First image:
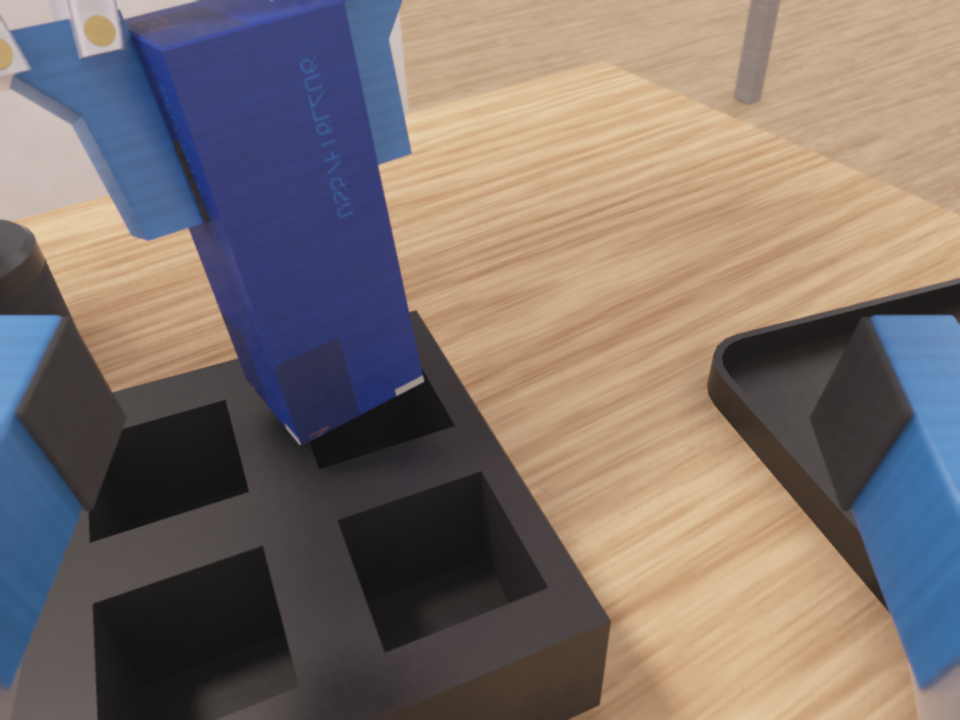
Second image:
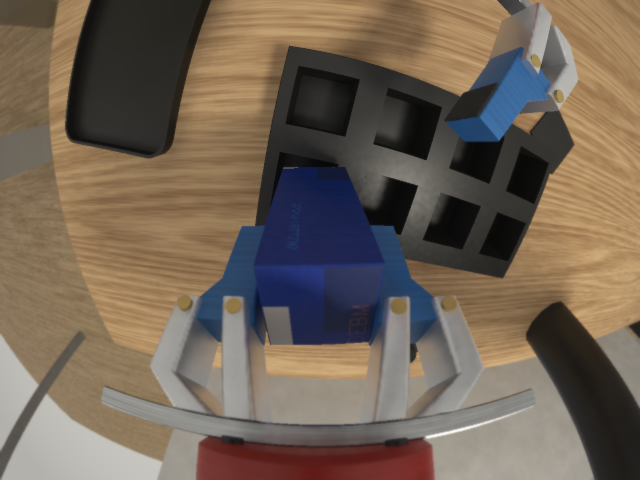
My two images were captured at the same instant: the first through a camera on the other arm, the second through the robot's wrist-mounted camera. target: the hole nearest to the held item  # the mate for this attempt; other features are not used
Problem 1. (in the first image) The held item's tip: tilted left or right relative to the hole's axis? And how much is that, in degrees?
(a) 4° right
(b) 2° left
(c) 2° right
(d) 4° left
a
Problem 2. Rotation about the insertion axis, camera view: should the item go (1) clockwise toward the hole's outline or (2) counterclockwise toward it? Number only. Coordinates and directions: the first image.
1
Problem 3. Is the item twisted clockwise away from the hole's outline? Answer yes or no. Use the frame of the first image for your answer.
No
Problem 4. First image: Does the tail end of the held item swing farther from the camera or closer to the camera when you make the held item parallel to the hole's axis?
closer
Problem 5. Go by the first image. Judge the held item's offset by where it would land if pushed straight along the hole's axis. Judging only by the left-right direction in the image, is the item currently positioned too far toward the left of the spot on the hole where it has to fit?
Yes
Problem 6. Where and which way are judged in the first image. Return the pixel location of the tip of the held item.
(333, 382)
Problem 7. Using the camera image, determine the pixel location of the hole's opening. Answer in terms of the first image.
(368, 403)
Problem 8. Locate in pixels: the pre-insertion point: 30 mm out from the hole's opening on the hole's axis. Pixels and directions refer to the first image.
(350, 300)
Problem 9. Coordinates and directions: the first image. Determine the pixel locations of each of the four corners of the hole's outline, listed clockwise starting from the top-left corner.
(287, 381), (409, 347), (455, 426), (319, 469)
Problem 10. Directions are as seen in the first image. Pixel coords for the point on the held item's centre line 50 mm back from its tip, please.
(273, 180)
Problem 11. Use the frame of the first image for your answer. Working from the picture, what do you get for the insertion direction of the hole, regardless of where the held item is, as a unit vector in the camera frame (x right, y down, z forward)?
[0.03, 0.77, 0.64]
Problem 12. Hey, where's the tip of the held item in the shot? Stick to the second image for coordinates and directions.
(314, 194)
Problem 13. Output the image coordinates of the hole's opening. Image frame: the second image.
(303, 185)
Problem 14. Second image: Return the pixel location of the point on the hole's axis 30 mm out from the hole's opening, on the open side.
(298, 202)
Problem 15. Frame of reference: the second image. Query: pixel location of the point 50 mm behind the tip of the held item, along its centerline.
(316, 247)
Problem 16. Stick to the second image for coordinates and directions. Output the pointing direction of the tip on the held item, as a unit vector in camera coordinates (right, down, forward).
[-0.04, -0.53, 0.85]
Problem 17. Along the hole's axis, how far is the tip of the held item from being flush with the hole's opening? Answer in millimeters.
8 mm
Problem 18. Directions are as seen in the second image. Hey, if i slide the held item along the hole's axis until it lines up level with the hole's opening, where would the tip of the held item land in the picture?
(314, 190)
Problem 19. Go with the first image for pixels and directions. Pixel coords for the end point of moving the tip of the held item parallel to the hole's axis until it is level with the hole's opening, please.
(338, 408)
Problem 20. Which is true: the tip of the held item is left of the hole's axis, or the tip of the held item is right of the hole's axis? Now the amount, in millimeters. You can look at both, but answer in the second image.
right, 7 mm
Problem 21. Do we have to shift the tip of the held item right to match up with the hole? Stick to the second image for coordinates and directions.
no
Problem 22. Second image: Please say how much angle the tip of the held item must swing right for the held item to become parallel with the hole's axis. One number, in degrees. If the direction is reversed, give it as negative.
+3
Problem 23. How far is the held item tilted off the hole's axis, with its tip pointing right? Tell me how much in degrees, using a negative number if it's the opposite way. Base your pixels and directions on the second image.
-3
